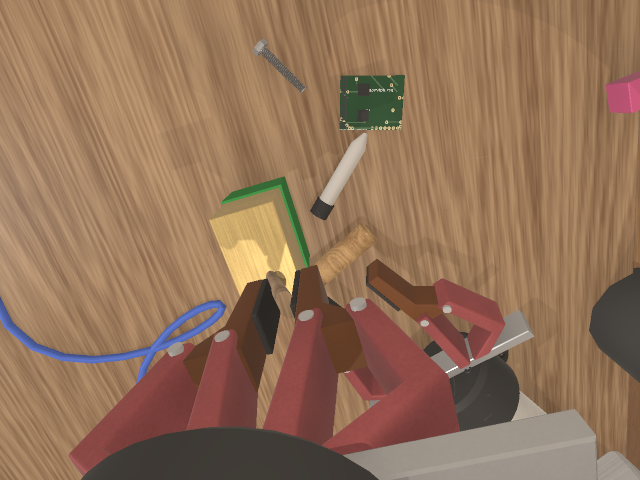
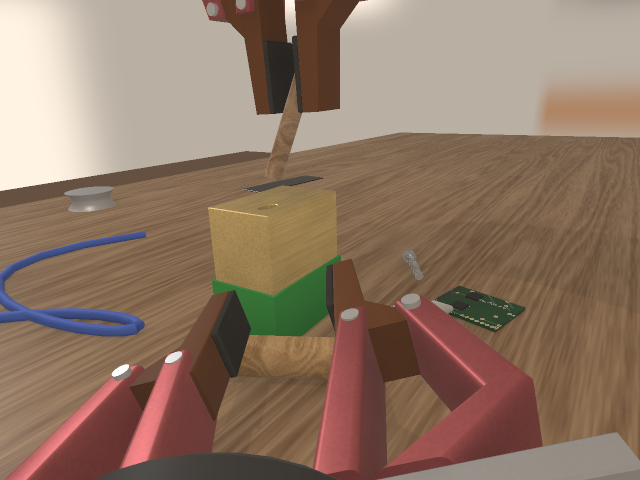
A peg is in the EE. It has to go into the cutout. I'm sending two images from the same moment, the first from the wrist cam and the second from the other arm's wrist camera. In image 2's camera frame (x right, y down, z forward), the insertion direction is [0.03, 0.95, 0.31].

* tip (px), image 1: (272, 280)
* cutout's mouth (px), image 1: (279, 280)
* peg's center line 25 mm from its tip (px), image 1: (278, 290)
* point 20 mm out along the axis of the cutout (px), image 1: (275, 299)
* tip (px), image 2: (273, 177)
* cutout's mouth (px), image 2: (267, 206)
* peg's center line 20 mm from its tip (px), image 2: (287, 130)
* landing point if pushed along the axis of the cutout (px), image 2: (275, 203)
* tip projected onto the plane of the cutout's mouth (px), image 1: (275, 270)
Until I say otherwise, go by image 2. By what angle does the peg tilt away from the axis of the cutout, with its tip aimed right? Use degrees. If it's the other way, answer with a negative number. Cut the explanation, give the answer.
-20
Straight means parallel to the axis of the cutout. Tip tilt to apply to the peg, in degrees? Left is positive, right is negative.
-20°
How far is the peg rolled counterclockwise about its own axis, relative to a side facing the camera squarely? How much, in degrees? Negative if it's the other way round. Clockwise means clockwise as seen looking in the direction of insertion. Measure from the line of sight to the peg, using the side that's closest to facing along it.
-35
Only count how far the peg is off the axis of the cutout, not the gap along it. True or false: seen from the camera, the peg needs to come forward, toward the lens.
True
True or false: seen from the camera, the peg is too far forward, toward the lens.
False
